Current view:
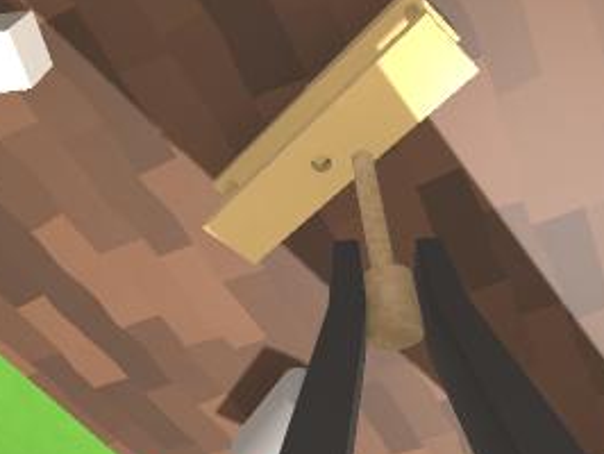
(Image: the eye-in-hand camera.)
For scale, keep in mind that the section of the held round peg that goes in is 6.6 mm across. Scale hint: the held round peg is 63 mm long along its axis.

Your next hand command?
Swing the held round peg's back end 3.3° left and 19.1° to the near side, pivoting on its leading end. Move the held round peg 13.1 mm left and 6.0 mm to the far side. Then slide it straight in.
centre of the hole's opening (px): x=321, y=163
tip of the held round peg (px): x=361, y=156
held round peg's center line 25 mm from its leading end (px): x=373, y=219
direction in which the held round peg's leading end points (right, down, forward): [-0.10, -0.81, 0.57]
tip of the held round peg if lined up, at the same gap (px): x=321, y=176
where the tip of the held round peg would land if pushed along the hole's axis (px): x=359, y=143
